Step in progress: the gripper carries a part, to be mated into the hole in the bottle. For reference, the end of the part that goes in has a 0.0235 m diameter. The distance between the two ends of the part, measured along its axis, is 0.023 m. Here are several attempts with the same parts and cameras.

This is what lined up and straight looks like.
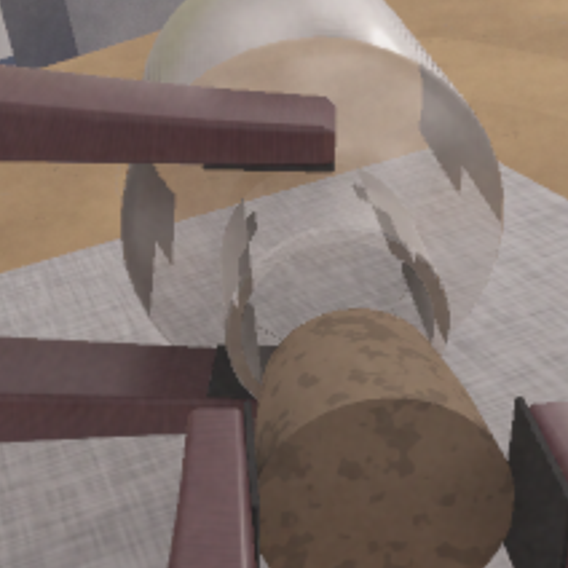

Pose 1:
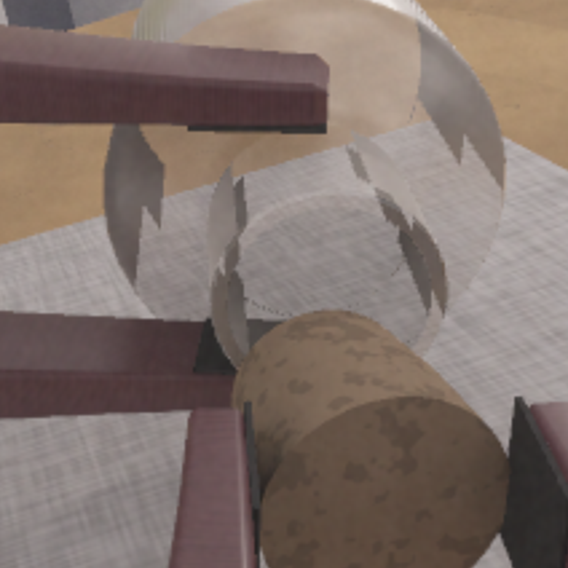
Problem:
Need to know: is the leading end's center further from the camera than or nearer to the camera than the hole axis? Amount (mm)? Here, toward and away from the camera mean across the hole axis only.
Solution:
further, 5.9 mm

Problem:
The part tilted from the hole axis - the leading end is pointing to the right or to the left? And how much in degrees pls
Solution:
left, 10°
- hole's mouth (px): (329, 303)

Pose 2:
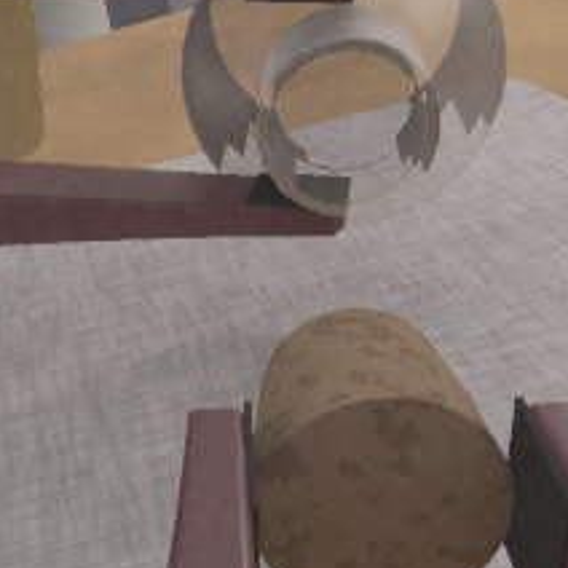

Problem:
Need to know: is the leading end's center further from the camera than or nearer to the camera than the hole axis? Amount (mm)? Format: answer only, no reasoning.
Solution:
further, 13.0 mm

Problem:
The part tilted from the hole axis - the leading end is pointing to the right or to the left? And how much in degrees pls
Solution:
left, 5°
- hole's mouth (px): (347, 130)

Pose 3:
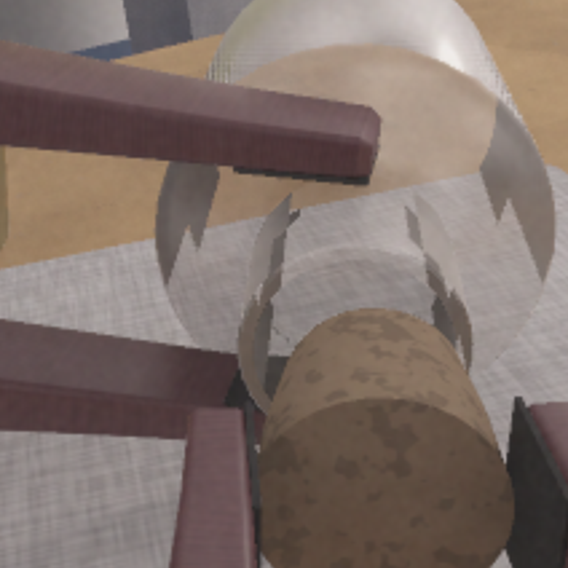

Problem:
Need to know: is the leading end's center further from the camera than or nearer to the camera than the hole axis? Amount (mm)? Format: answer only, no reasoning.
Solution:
further, 0.4 mm

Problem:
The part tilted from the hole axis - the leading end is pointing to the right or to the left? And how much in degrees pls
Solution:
0°
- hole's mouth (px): (353, 353)

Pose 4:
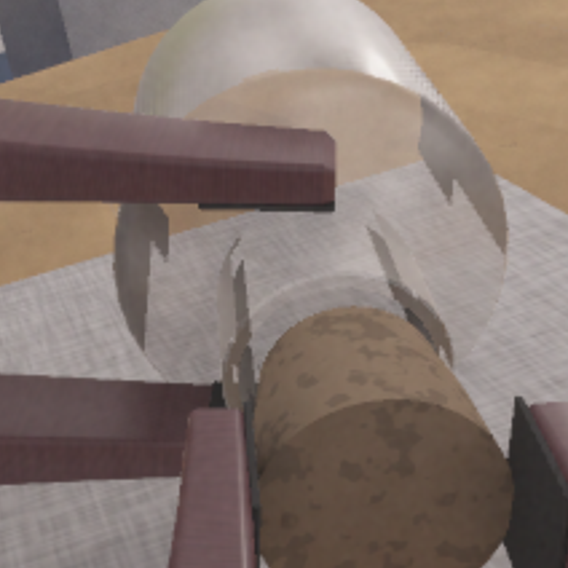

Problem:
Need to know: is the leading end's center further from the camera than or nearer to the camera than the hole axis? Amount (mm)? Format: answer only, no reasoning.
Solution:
nearer, 3.0 mm

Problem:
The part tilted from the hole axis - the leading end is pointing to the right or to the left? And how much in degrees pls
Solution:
left, 1°
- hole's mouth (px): (338, 379)
